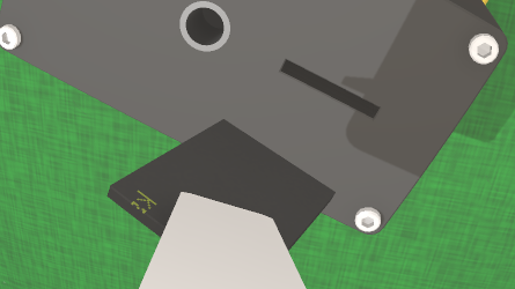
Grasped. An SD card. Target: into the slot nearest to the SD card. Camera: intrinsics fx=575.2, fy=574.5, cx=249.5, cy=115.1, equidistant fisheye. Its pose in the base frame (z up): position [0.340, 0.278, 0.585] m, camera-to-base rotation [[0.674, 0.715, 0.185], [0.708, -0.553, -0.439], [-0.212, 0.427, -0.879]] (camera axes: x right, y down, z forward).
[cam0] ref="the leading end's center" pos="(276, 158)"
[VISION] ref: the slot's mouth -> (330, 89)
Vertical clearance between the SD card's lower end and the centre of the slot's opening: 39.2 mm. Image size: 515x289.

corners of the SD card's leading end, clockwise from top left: (224, 118), (336, 191), (330, 200), (220, 127)
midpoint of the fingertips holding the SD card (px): (217, 221)
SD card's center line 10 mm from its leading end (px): (250, 180)
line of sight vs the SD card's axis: 33 deg
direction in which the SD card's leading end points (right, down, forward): [0.46, -0.28, 0.84]
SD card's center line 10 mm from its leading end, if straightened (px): (266, 189)
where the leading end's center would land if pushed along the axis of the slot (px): (304, 77)
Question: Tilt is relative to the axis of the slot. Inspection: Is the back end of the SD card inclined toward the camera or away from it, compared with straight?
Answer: The back end is inclined 3° toward the camera.
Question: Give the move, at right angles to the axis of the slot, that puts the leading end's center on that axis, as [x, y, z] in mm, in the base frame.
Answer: [6.2, 2.7, 0.0]
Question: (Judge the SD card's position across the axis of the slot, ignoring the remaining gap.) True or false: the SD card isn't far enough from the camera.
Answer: True
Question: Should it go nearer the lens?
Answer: No
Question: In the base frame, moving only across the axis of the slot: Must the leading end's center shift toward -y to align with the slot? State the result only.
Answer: no
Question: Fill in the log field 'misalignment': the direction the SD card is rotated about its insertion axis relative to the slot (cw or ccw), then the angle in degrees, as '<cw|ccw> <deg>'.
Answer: ccw 2
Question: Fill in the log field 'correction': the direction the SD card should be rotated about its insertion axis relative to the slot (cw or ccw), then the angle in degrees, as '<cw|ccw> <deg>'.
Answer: cw 2
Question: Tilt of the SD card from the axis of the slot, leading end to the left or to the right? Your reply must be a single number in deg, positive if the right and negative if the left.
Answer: 16
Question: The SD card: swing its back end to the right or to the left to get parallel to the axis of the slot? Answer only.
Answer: right
